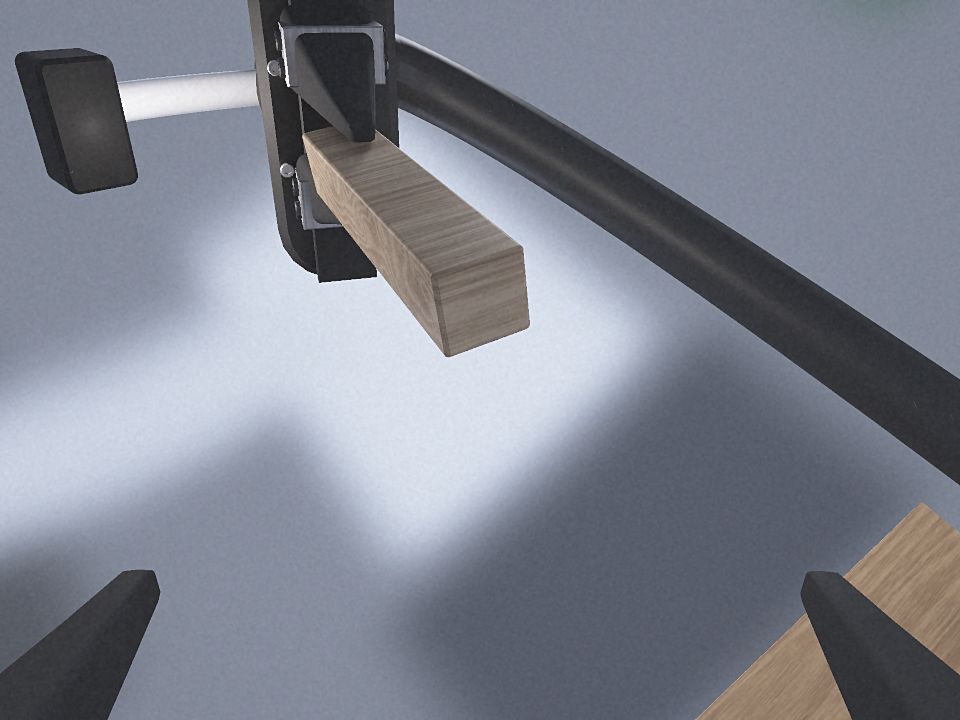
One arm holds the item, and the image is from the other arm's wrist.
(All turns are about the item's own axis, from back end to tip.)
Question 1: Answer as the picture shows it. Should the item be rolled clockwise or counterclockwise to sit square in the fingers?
Clockwise
